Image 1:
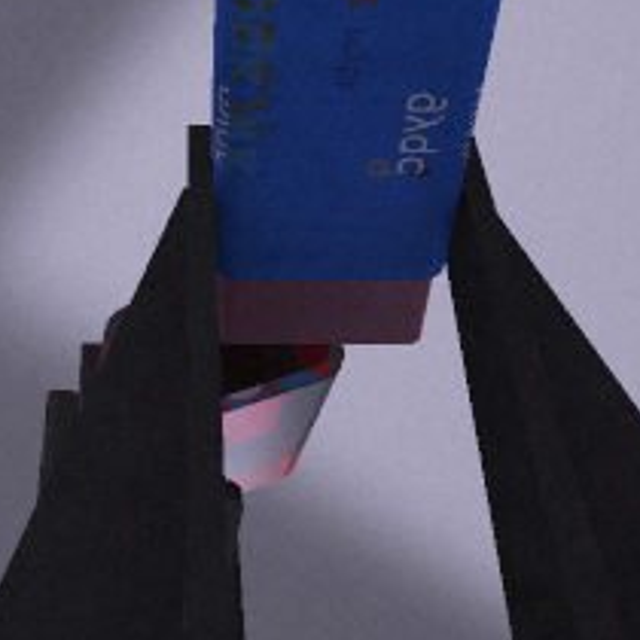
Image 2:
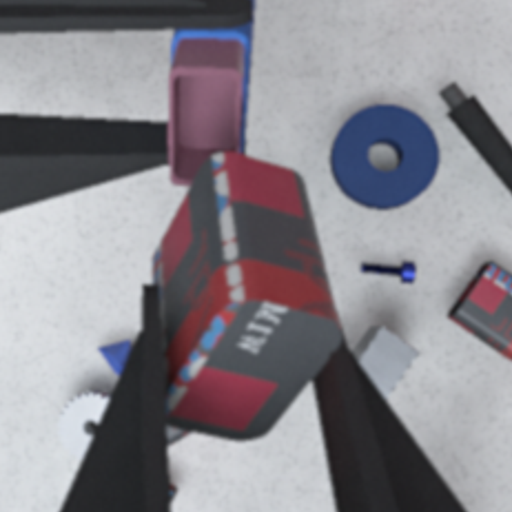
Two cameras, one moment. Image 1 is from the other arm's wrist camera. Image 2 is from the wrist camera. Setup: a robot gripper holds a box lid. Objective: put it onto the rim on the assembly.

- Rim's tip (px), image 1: (315, 303)
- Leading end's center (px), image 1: (225, 341)
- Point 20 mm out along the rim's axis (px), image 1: (303, 406)
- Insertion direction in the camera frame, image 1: [0.00, -0.76, -0.65]
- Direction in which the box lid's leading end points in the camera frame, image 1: [0.12, -0.65, -0.75]
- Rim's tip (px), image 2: (203, 130)
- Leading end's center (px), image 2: (225, 225)
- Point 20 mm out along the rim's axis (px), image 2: (193, 197)
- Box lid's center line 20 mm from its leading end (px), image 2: (238, 319)
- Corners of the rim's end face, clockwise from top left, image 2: (168, 66), (242, 69), (236, 189), (169, 185)
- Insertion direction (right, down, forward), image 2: [0.15, -0.55, 0.82]
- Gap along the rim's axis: 13 mm
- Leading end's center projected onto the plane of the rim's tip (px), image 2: (229, 181)
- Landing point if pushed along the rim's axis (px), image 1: (228, 272)
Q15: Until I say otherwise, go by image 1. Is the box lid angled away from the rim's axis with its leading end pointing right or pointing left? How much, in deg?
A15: Right, 7.8°
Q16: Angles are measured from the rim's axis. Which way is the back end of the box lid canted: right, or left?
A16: It's canted left.
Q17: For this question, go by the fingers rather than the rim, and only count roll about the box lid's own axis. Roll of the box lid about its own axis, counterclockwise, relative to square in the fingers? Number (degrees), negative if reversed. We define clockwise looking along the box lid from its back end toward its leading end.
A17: -20.1
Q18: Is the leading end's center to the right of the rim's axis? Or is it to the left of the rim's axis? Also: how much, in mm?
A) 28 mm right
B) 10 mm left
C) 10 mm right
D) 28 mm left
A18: B
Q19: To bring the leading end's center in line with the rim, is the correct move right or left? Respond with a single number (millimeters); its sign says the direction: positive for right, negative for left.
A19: +10
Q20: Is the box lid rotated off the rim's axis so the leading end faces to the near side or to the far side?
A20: Near side
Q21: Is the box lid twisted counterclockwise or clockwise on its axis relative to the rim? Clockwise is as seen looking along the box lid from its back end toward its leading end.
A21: Clockwise
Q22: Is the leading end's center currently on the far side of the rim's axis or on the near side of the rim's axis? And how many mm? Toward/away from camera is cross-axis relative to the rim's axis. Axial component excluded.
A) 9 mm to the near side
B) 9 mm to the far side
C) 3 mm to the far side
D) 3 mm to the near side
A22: C
